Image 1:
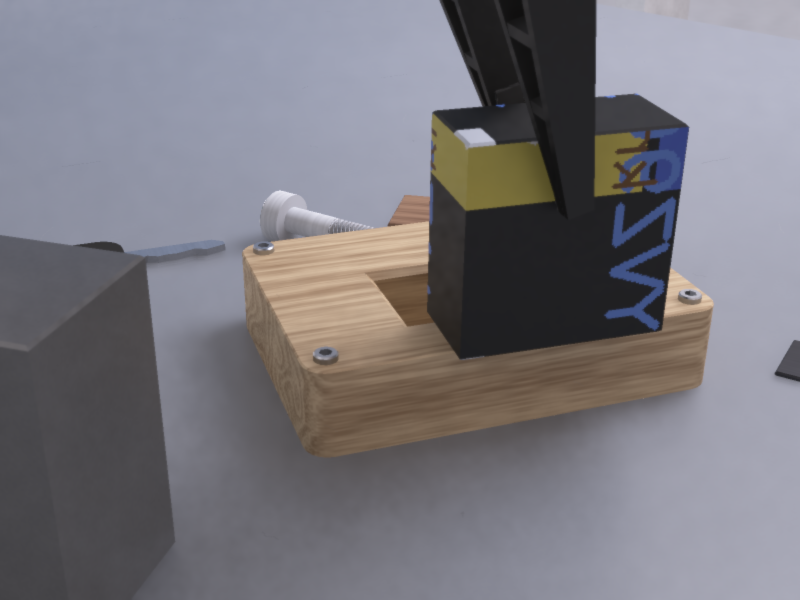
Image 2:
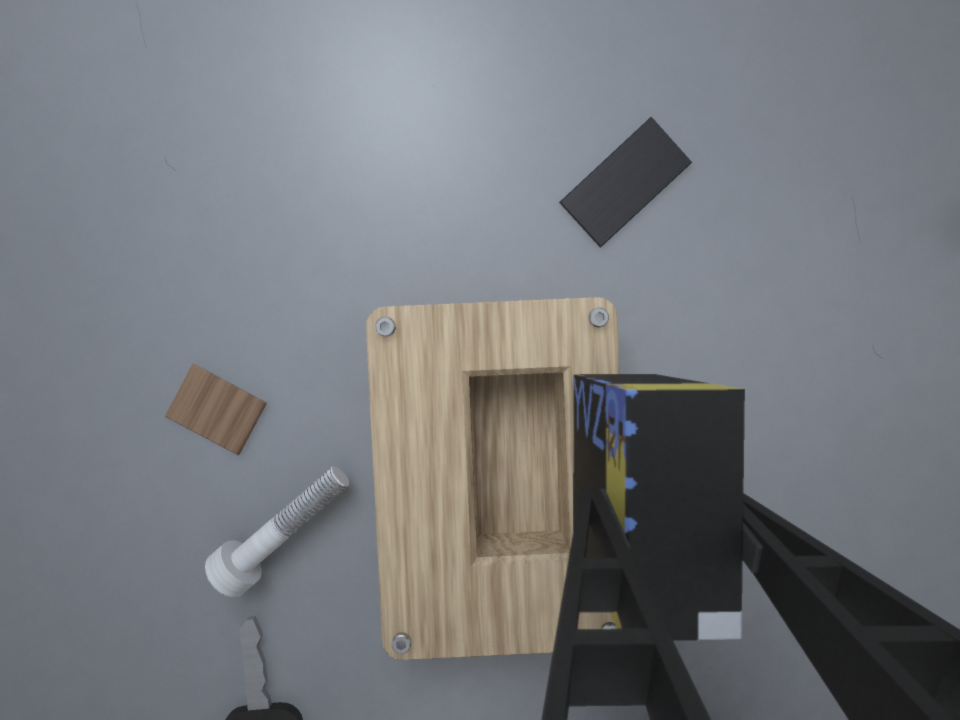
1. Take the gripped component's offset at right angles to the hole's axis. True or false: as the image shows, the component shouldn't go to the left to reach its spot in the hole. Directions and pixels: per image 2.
False
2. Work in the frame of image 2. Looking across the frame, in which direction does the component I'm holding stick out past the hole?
To the right.
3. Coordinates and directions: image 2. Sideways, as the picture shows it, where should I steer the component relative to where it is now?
Further left
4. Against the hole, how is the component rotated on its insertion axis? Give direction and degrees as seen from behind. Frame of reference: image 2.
Clockwise 2.3°
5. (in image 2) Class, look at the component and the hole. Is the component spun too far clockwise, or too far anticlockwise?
clockwise
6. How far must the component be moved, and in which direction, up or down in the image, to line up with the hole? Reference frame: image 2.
2.5 mm down
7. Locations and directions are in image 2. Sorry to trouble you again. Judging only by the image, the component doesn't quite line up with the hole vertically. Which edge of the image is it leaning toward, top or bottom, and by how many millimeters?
Top, 2.5 mm
